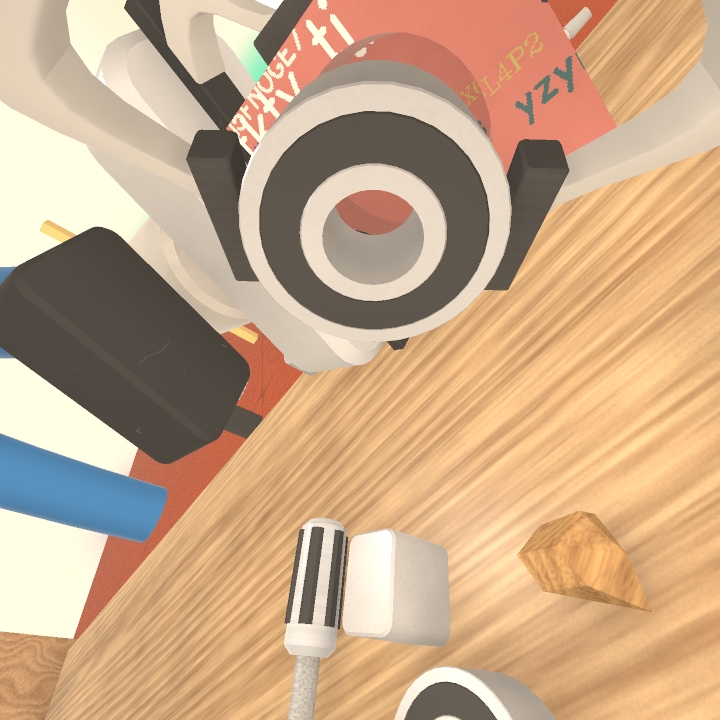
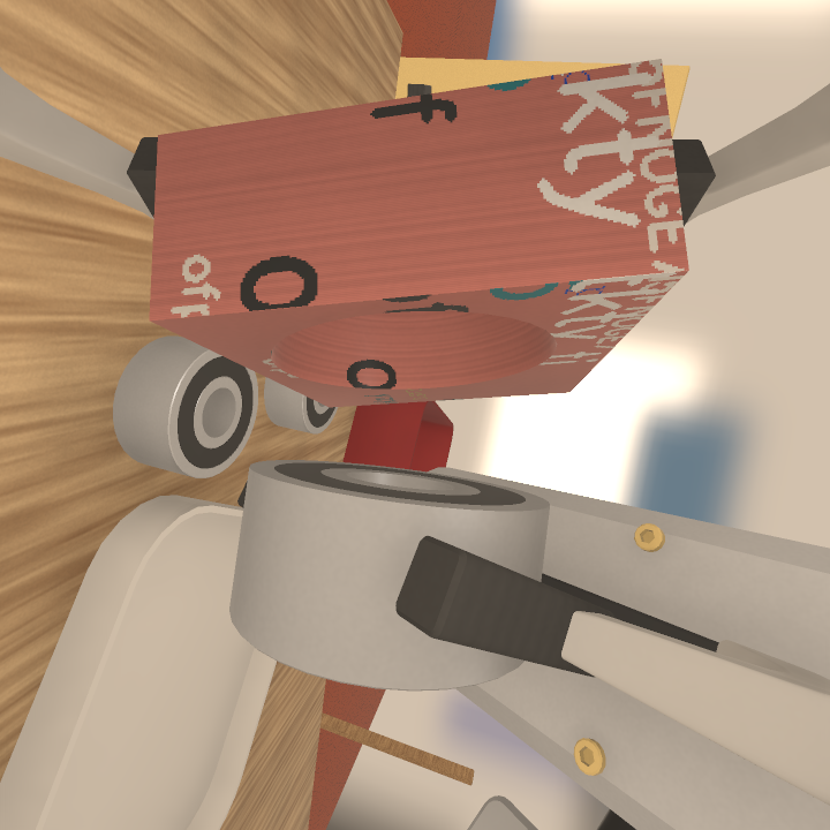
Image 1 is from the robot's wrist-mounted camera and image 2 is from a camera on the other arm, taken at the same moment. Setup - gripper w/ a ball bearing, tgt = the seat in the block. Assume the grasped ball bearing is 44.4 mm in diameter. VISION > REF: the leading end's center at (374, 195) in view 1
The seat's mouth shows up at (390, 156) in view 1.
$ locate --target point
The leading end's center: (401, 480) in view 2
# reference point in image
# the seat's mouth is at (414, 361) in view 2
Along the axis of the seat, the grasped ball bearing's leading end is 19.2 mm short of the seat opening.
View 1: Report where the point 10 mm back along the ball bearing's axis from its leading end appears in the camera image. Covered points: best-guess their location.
(373, 216)

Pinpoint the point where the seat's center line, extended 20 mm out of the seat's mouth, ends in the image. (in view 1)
(373, 179)

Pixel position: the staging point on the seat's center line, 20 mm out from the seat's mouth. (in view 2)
(418, 484)

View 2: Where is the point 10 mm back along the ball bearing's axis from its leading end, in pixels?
(392, 545)

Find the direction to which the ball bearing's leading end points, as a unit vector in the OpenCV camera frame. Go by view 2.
[0.13, -0.99, 0.03]

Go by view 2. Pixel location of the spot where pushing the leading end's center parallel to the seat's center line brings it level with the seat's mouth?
(397, 359)

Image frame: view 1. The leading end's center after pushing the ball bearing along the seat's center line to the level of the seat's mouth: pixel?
(390, 170)

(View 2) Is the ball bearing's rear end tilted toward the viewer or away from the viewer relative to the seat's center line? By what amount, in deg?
7° away

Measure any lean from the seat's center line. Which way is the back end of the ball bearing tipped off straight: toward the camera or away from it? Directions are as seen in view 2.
The back end is tipped away from the camera.

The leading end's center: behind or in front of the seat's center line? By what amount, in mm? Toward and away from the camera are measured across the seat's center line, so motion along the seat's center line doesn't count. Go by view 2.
1.7 mm in front

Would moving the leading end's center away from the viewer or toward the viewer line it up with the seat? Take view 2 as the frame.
Away

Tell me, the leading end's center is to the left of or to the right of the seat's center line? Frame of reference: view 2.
Left

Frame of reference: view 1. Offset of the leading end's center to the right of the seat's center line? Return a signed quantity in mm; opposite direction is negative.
0.2
